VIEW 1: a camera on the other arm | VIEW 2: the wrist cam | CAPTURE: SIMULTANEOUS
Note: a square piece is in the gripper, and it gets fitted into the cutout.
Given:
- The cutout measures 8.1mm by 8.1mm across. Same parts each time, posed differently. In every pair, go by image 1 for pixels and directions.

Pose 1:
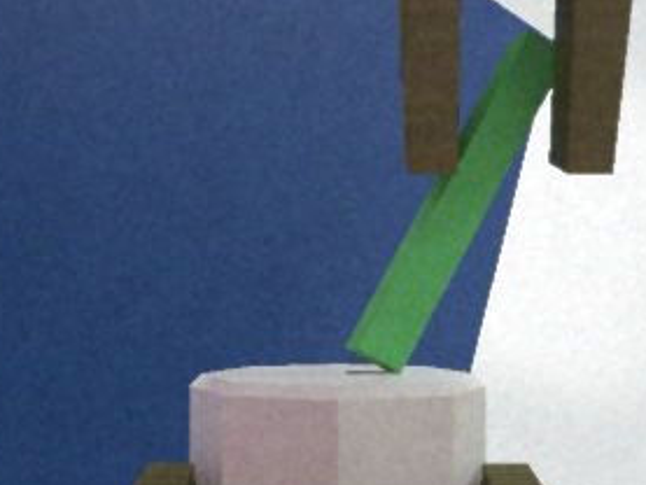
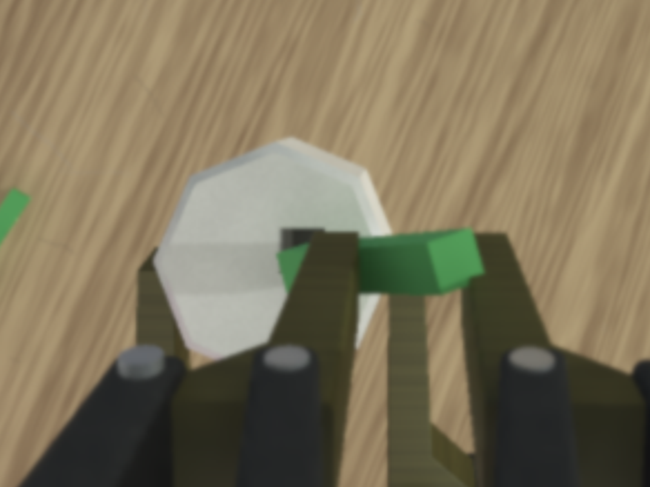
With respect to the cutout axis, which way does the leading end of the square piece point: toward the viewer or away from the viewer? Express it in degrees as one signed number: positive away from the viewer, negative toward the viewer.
-10.8

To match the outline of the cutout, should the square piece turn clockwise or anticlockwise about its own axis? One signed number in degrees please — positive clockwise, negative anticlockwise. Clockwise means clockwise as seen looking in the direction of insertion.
15.7

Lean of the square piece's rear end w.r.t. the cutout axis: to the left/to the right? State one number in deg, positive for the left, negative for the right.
-27.9

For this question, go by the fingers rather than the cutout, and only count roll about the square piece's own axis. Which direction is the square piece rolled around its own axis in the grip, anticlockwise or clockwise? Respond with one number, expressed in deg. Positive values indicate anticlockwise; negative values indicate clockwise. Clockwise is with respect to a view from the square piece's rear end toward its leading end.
18.2

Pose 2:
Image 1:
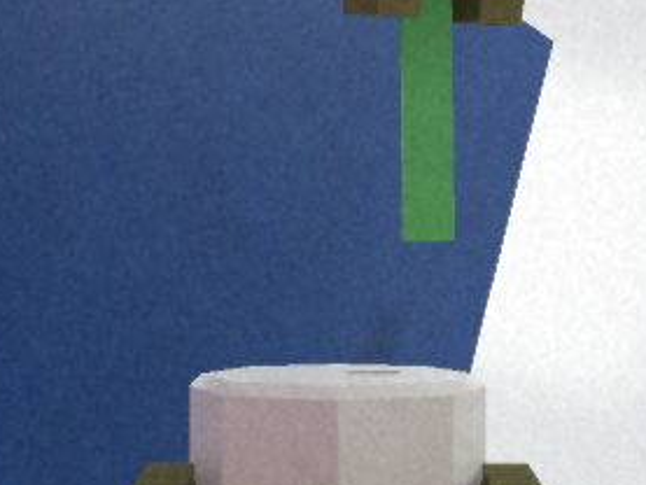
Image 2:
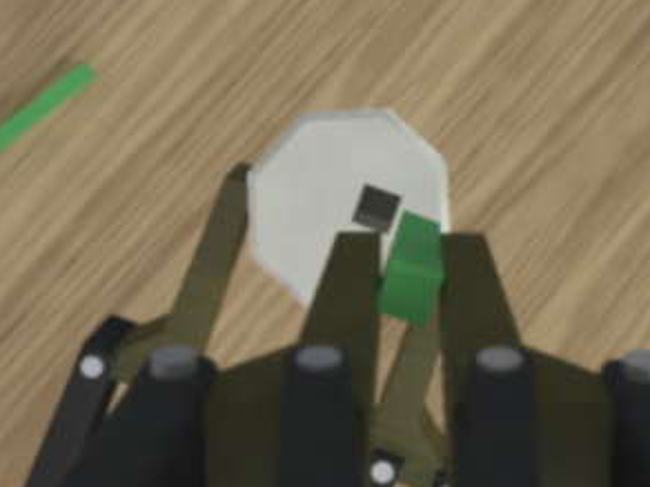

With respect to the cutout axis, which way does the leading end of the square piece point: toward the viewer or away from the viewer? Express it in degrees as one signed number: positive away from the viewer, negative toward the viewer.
1.2

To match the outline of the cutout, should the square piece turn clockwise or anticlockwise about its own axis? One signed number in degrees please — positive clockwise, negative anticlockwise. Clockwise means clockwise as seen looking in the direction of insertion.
-0.2

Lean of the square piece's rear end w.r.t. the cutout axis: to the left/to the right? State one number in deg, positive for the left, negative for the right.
0.8

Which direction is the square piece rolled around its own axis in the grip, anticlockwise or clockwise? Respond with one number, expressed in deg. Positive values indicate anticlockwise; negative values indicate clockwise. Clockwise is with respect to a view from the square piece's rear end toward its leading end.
-19.4

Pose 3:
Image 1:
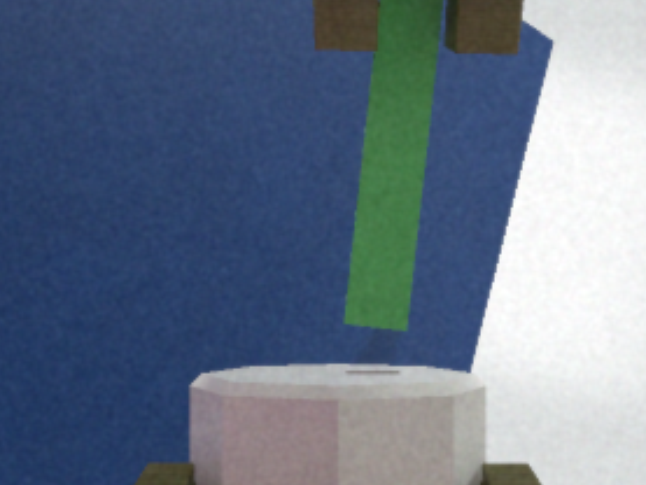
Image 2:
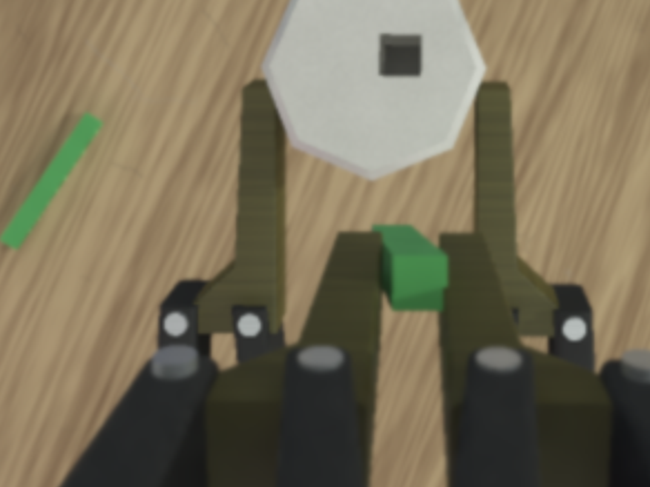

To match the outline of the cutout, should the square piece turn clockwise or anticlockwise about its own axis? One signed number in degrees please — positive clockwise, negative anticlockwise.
0.0

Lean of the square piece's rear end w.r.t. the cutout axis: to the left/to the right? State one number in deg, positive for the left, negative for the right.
-6.4

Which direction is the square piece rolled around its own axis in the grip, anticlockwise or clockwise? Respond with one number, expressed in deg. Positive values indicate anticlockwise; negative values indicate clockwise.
0.0

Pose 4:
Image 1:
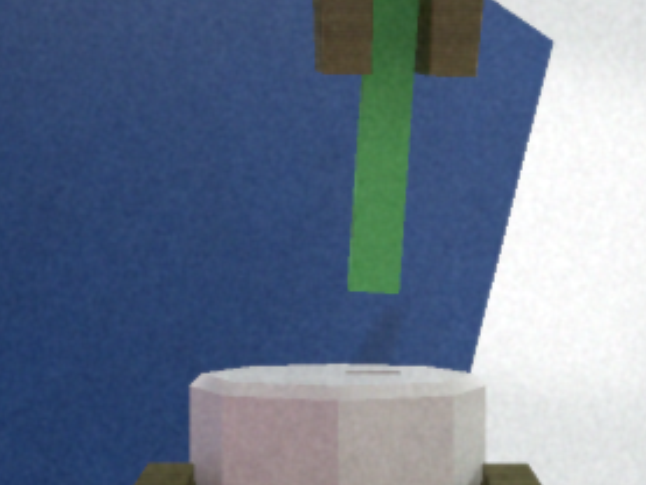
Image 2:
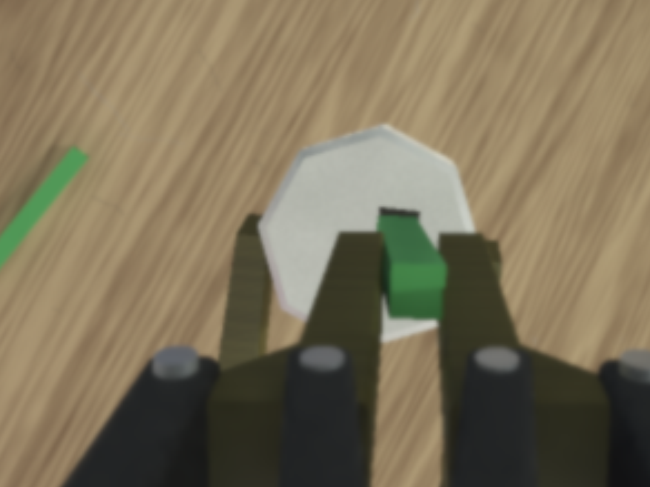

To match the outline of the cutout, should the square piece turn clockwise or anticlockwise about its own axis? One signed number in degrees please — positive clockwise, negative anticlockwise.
3.4

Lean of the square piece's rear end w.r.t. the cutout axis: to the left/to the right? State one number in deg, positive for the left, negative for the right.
-3.9

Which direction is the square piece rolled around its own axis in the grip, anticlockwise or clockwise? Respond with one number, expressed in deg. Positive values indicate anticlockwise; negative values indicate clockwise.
-2.4

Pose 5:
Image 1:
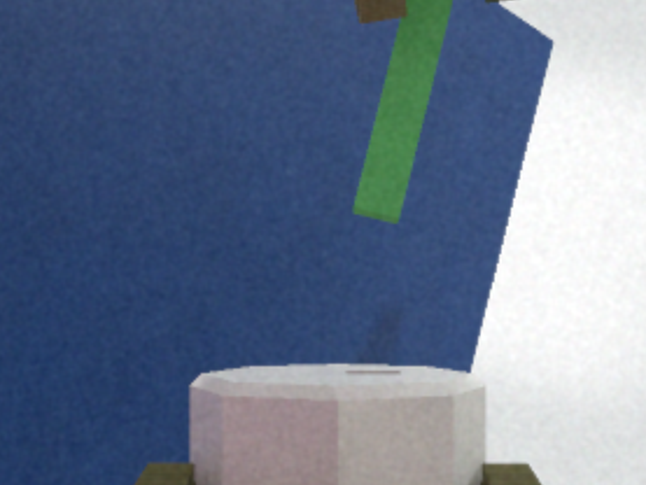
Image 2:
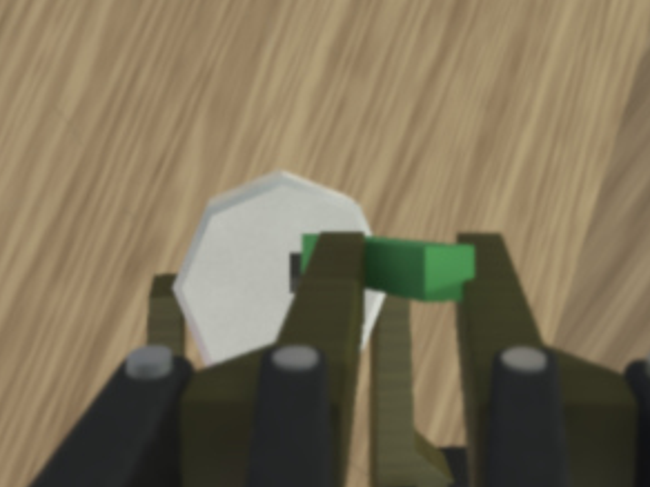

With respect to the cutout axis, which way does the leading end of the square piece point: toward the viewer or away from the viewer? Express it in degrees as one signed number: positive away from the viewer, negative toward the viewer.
-4.3

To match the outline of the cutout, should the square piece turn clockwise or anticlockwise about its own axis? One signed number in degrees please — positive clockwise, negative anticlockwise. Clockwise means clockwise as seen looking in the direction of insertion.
-1.1

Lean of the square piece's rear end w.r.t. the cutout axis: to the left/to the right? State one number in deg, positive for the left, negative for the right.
-13.8

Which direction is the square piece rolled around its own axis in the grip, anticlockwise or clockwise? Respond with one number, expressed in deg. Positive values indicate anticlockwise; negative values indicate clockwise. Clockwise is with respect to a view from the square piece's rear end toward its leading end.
1.3
